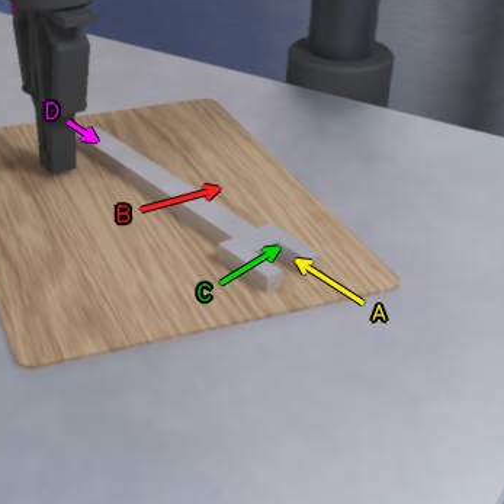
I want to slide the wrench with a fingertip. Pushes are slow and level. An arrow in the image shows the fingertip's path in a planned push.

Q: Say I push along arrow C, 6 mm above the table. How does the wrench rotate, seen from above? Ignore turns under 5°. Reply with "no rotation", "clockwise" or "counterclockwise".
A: counterclockwise
